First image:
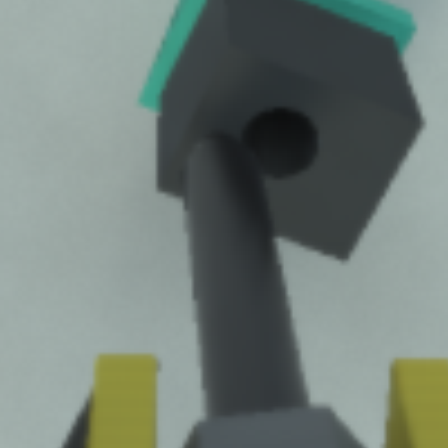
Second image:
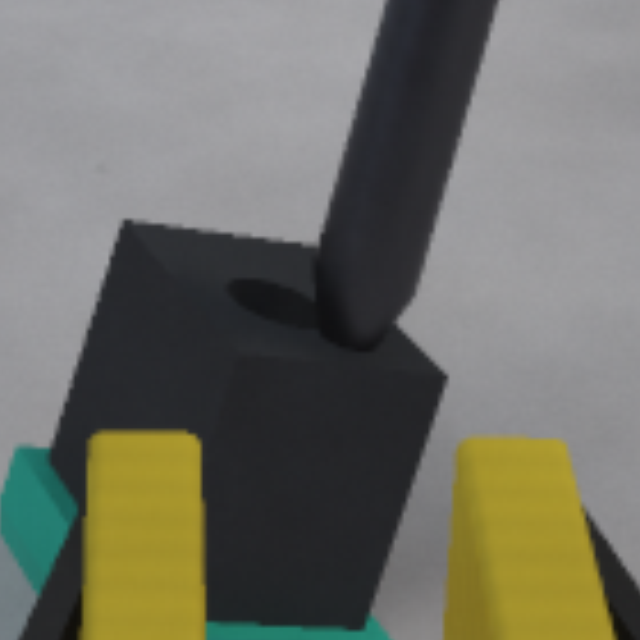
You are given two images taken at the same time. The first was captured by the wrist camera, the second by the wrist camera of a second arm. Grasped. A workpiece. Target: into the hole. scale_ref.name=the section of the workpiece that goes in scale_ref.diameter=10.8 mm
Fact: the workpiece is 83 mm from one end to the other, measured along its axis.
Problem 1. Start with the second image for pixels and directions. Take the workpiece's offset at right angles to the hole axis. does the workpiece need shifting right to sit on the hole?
no
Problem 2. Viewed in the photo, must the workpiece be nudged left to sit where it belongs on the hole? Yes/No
Yes
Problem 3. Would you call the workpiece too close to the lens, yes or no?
Yes
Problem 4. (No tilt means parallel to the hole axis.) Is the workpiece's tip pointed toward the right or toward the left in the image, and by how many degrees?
Toward the right, 2°
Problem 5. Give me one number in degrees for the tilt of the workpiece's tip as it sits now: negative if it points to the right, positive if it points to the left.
-2°
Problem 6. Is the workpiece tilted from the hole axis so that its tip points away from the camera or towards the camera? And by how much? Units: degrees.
towards, 2 degrees
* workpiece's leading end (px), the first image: (218, 151)
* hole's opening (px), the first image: (279, 143)
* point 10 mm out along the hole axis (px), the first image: (285, 181)
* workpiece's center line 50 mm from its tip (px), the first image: (255, 394)
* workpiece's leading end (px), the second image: (347, 338)
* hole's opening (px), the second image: (277, 303)
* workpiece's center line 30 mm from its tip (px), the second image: (426, 57)
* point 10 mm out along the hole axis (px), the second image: (306, 213)
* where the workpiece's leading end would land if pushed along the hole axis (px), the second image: (346, 341)
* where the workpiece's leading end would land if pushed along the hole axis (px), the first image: (218, 150)
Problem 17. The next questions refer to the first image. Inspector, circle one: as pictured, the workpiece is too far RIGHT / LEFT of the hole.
Left
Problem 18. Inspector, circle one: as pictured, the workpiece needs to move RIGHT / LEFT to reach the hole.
Right
